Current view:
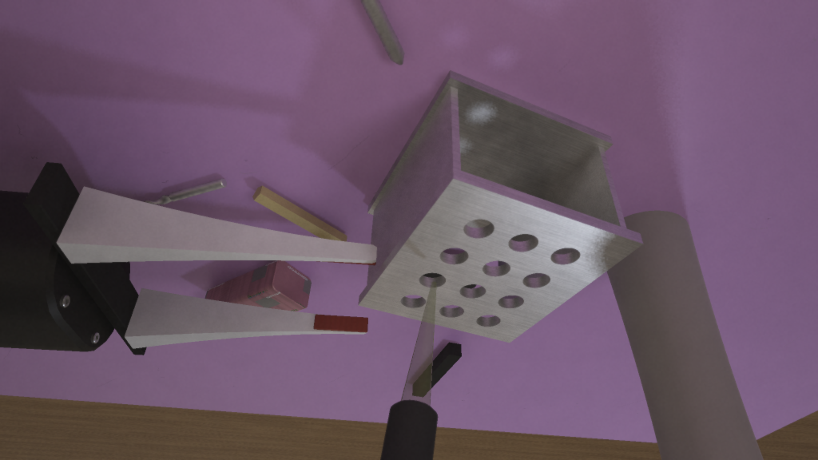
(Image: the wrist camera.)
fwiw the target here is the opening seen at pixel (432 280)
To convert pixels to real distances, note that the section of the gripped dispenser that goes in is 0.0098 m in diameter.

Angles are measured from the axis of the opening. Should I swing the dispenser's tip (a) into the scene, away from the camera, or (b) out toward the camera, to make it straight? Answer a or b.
b
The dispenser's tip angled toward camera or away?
away
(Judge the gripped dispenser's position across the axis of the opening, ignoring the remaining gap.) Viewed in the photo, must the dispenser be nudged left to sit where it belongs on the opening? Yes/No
Yes
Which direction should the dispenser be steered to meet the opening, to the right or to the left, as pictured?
It should be steered to the left.
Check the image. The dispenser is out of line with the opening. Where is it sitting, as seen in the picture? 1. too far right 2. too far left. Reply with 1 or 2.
1
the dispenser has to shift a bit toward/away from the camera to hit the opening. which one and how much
away, 10 mm
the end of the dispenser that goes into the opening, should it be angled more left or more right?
left
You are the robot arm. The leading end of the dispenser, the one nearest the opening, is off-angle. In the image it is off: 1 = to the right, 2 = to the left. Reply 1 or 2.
1
